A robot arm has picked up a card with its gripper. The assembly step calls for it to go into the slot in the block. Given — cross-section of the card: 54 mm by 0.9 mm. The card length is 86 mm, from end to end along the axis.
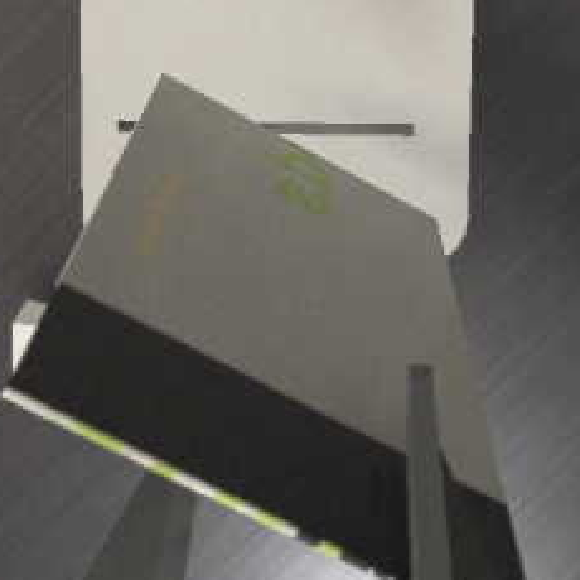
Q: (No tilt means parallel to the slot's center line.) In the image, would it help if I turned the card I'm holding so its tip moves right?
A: Yes
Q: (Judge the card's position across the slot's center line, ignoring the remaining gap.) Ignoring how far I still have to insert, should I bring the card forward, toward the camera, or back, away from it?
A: I should bring it back.
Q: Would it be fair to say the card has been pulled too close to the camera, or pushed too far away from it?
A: pulled
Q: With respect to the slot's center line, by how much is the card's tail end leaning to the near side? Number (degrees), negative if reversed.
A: -1
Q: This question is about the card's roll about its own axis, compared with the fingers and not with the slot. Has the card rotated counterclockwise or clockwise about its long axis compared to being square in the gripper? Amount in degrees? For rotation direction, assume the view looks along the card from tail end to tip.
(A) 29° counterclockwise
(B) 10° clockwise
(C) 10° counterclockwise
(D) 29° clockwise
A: D
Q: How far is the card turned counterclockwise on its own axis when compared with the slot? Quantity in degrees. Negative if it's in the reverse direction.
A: -29
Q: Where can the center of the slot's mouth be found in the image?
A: (265,128)
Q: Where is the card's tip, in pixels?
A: (300,148)
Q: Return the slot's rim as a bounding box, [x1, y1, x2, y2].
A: [117, 120, 413, 135]
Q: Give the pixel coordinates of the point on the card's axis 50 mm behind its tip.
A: (292,306)
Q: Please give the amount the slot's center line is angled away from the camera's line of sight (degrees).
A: 20°
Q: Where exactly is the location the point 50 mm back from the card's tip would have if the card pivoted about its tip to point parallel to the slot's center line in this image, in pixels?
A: (271,297)
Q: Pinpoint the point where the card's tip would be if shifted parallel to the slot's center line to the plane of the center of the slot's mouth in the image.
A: (306,119)
